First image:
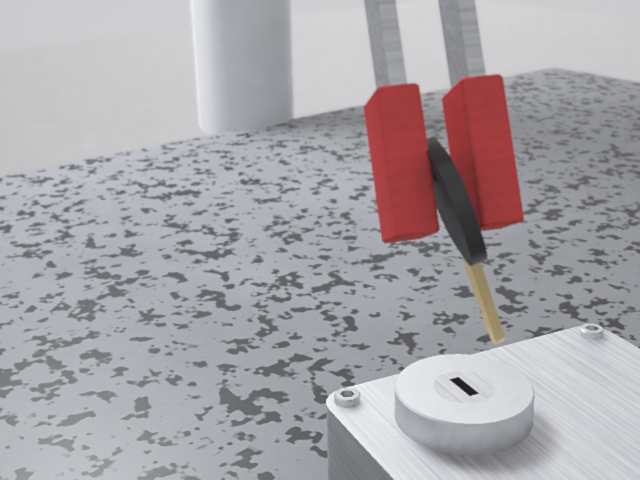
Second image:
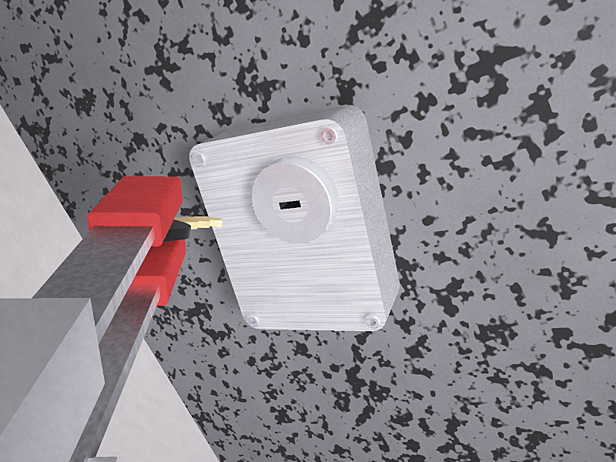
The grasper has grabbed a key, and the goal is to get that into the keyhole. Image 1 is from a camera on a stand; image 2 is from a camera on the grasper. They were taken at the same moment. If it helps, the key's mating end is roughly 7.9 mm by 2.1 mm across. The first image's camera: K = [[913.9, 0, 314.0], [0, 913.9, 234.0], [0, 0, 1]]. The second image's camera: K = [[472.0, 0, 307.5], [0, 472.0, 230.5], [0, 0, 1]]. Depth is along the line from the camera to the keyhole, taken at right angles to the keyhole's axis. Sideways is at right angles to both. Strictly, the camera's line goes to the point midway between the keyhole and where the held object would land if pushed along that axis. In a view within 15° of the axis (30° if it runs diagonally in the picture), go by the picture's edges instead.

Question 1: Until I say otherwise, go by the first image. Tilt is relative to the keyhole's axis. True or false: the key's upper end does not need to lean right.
false
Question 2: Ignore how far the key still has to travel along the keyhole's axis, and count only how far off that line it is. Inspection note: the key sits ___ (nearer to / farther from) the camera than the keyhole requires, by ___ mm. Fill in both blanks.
Nearer to, 15.5 mm
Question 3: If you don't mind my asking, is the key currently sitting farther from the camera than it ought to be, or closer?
closer
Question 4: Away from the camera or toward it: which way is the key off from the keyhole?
toward
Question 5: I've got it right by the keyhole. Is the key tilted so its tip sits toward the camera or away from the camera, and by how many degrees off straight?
Tip away from the camera, 13°
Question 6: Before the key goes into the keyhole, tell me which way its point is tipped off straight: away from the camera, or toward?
Away
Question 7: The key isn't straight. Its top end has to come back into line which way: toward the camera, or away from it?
away
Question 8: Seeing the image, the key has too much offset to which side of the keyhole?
The right
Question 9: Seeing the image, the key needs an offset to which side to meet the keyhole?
The left
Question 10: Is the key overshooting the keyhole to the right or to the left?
right
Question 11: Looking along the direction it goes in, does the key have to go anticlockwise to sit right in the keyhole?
Yes
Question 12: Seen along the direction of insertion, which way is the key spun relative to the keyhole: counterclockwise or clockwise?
It's spun clockwise.
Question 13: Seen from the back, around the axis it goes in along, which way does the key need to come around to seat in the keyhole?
Counterclockwise
